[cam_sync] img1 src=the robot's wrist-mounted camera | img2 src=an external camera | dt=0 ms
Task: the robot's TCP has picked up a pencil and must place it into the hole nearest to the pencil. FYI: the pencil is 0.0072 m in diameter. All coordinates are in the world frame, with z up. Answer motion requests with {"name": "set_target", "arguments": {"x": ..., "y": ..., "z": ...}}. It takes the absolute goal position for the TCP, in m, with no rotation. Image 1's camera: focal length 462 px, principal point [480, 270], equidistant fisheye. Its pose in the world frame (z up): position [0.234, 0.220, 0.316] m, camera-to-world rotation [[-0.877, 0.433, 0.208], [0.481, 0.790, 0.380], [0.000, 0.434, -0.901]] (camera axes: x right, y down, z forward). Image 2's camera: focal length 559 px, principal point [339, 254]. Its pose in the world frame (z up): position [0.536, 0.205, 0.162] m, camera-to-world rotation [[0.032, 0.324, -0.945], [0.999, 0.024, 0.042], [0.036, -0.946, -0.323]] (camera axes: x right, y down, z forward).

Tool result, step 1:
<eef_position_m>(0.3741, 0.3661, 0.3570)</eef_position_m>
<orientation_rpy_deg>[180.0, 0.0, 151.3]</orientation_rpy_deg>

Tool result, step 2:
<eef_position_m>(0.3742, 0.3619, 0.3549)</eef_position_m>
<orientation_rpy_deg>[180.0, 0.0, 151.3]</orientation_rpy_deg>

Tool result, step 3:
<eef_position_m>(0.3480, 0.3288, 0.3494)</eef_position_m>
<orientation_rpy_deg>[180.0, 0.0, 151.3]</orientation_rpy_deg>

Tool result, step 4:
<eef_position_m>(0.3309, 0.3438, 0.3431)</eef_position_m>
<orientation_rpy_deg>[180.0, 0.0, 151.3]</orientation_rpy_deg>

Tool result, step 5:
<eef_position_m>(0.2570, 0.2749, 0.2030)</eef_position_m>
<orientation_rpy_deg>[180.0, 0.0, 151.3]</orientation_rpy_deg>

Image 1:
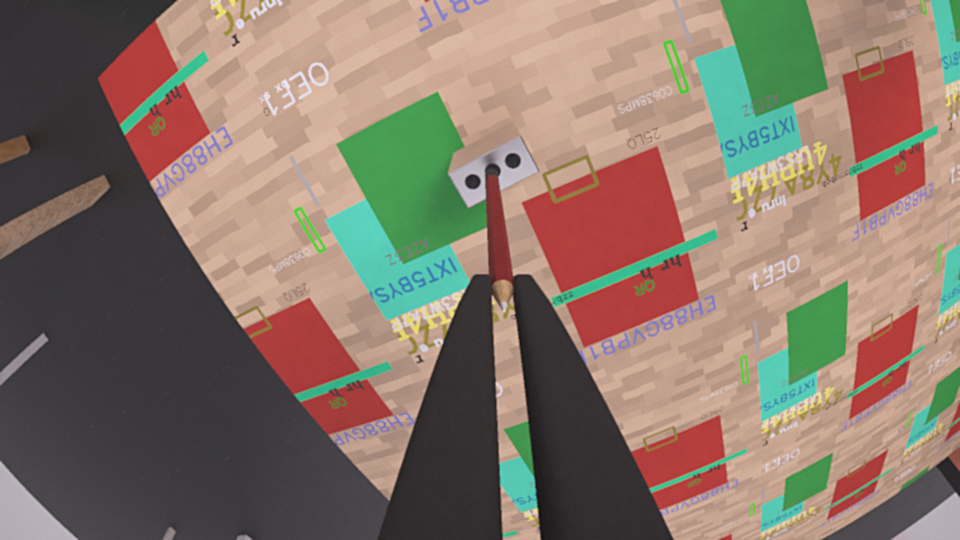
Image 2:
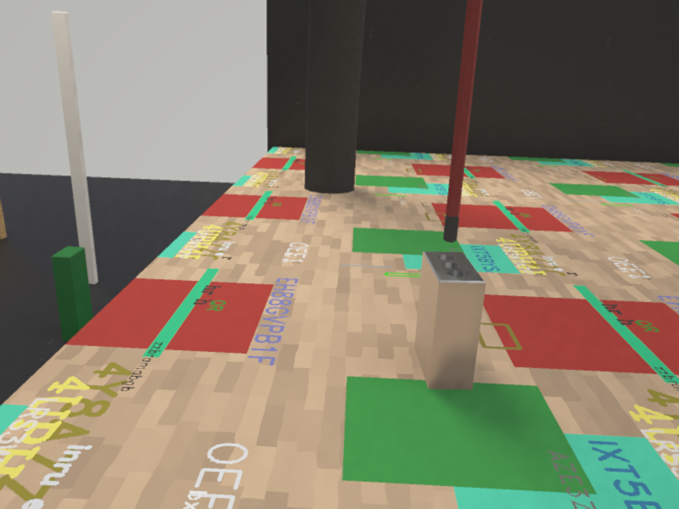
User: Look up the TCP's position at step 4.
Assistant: (0.3309, 0.3438, 0.3431)

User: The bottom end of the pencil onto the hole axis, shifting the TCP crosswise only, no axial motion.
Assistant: {"name": "set_target", "arguments": {"x": 0.2568, "y": 0.2767, "z": 0.2030}}
